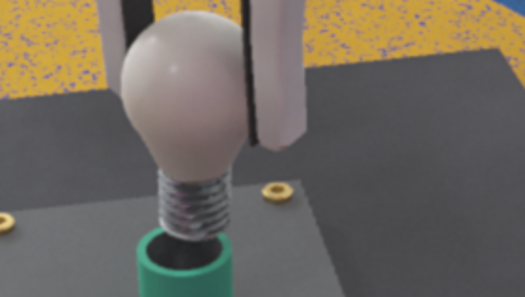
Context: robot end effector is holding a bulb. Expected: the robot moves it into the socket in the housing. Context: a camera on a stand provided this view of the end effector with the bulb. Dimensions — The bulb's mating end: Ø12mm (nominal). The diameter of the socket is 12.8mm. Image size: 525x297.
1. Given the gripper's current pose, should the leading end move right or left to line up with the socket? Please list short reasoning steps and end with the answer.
Leading end at (194, 222), socket at (184, 248)
Gap along the axis ≈ 3.5 mm
Pushed straight in, it lands at (195, 239)
Its miss has a component of 11.6 px right
Scale that way ≈ 6.02 px/mm
Offset = 11.6 / 6.02 = 1.9 mm
Answer: Left
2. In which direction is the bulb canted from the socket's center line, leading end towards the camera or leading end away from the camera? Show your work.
Leading end at (194, 222)
30 mm back along its center line: (194, 62)
If it were straight, that would be at (187, 60)
The difference has a component of 2.8 px towards the camera
At about 3.03 px/mm, that's 2.8 / 3.03 = 0.9 mm
Its upper end leans asin(0.9 / 30) = 2° that way, so its leading end points away from the camera
Answer: Away
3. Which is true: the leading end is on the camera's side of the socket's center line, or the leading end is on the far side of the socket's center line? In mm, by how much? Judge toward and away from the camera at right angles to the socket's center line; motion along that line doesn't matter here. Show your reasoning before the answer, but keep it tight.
Leading end at (194, 222), socket at (184, 248)
Gap along the axis ≈ 3.5 mm
Pushed straight in, it lands at (195, 239)
Its miss has a component of 8.7 px away from the camera
Scale that way ≈ 3.35 px/mm
Offset = 8.7 / 3.35 = 2.6 mm
Answer: 2.6 mm to the far side
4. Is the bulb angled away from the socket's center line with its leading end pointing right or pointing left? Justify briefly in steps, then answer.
Leading end at (194, 222)
30 mm back along its center line: (194, 62)
If it were straight, that would be at (187, 60)
The difference has a component of 6.5 px right
At about 6.45 px/mm, that's 6.5 / 6.45 = 1.0 mm
Its upper end leans asin(1.0 / 30) = 2° that way, so its leading end points left
Answer: Left
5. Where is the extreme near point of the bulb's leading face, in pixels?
(195, 242)
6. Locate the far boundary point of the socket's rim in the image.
(183, 227)
